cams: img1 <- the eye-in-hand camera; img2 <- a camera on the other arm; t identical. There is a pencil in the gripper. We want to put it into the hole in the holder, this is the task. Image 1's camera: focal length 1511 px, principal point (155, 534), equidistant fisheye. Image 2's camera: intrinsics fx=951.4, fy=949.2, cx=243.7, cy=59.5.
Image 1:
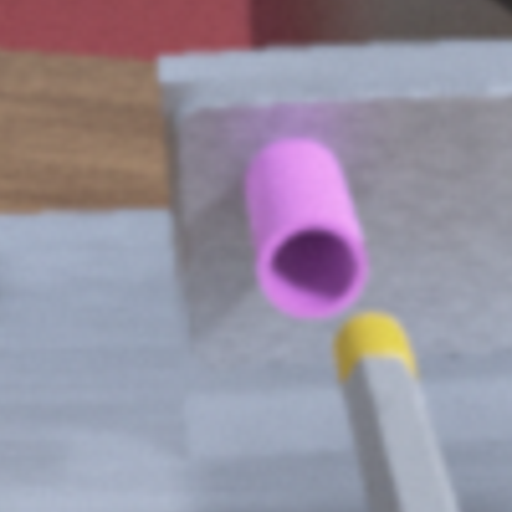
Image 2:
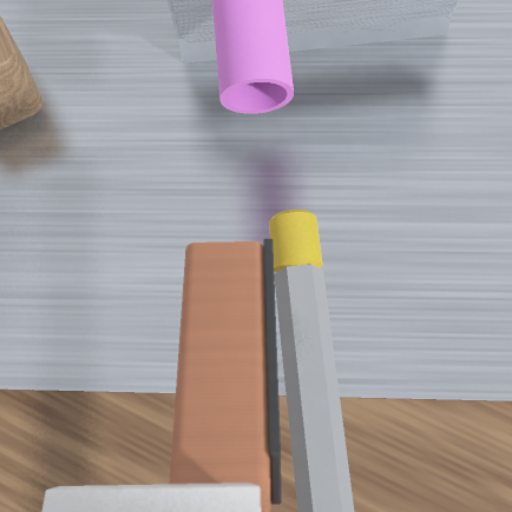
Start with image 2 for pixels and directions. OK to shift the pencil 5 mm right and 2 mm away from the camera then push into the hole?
Not yet. That move goes the wrong way. Shift the pencil 5 mm left and 2 mm away from the camera. Then guide it straight in.
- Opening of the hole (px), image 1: (313, 269)
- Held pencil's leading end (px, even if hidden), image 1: (368, 343)
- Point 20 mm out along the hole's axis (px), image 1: (325, 323)
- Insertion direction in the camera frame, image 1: [0.00, -0.56, 0.83]
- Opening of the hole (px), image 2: (256, 96)
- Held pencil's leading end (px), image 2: (292, 216)
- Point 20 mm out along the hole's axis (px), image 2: (265, 175)
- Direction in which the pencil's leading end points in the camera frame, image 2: [-0.08, -0.86, 0.50]
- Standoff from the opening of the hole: 31 mm
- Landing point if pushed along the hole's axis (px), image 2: (277, 90)
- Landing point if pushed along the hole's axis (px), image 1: (344, 256)
